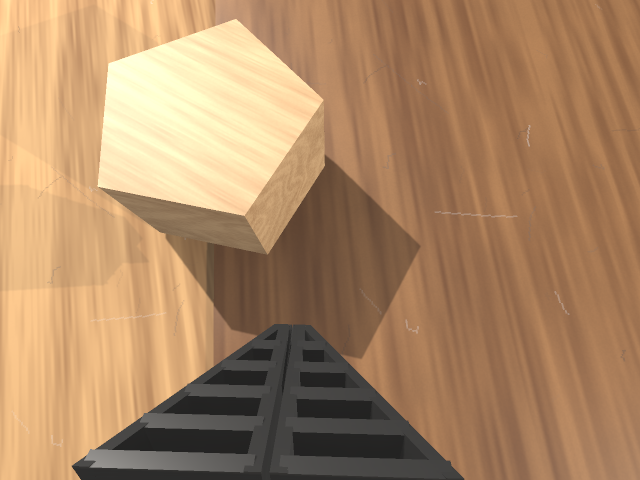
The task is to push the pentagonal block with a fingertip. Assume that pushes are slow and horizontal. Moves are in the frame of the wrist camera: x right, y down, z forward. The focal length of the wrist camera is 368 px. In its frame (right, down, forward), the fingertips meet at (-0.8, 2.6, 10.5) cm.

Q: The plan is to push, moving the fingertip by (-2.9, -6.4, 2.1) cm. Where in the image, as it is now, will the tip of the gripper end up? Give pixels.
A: (211, 129)

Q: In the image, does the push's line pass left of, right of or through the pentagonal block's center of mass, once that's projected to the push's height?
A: Through it

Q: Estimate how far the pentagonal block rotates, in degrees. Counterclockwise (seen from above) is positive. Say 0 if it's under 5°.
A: 0

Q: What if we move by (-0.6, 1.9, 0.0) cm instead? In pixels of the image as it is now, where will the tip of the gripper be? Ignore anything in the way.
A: (272, 397)

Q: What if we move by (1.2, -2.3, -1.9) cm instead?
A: (339, 252)
